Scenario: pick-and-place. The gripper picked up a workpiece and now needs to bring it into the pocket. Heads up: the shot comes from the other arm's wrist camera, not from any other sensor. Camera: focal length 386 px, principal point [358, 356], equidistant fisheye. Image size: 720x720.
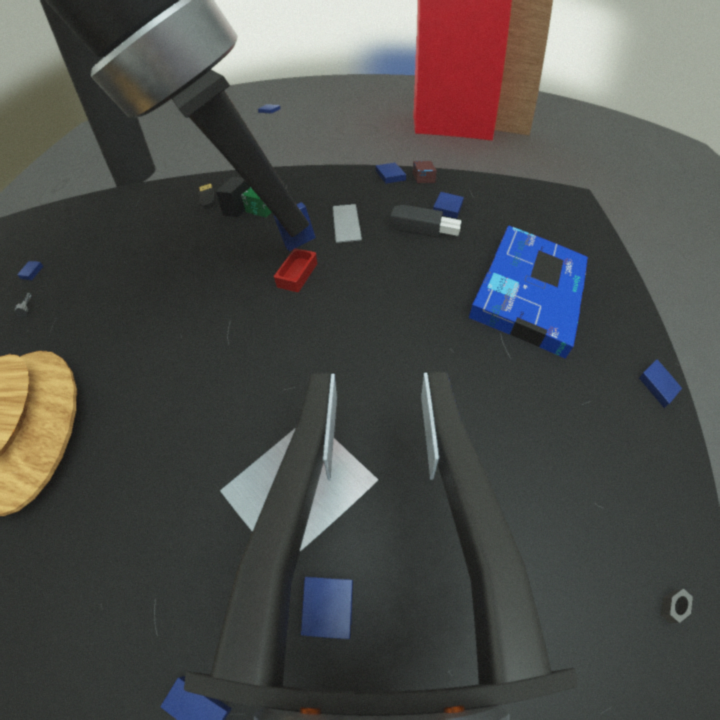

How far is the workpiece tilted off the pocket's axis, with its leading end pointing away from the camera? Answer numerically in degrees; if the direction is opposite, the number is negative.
-2.0
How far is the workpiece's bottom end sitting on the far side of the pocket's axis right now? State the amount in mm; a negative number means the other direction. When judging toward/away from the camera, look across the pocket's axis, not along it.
11
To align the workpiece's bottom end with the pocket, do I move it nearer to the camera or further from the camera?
Nearer
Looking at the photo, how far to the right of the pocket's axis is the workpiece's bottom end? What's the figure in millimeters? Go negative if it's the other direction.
6
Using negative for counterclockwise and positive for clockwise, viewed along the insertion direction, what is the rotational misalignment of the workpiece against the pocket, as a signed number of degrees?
+39.5°
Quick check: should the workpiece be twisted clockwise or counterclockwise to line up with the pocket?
counterclockwise
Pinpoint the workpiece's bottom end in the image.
[300, 242]
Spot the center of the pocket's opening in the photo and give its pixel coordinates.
[295, 264]
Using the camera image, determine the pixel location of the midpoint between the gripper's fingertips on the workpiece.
[292, 221]
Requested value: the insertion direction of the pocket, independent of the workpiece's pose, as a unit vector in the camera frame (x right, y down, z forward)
[0.03, 0.57, 0.82]
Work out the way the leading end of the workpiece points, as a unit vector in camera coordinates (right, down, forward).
[0.18, 0.56, 0.81]
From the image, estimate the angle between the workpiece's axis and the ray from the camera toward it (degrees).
55.2
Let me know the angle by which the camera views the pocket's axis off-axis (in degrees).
49.9
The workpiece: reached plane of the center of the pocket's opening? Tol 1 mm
No
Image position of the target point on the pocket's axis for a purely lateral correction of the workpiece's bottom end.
[293, 253]
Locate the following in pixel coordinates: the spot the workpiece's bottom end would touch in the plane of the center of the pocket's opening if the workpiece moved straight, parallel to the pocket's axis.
[302, 252]
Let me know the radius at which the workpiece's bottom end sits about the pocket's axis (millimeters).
13
